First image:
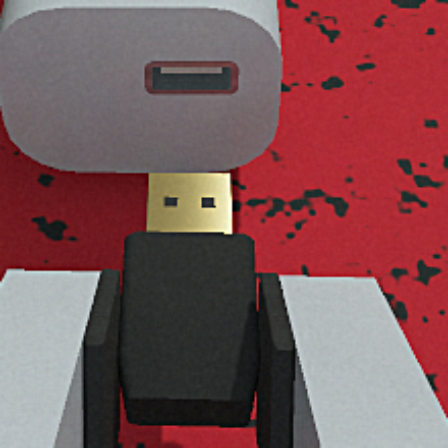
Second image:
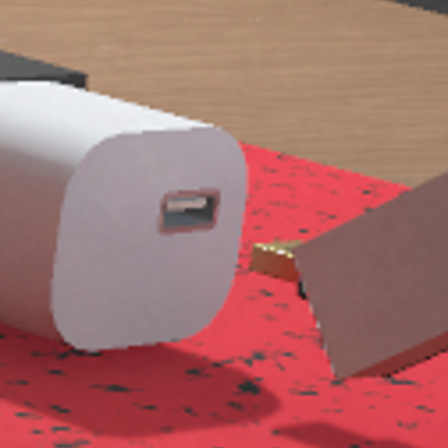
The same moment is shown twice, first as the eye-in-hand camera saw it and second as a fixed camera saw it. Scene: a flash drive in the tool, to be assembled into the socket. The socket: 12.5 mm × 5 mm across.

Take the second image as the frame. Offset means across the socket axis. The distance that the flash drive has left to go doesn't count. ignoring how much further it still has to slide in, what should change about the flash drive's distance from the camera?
make it closer
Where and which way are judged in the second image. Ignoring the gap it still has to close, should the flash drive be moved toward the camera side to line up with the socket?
Yes
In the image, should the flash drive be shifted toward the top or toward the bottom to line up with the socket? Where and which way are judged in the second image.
Toward the top
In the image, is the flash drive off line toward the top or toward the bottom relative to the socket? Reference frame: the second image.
Toward the bottom
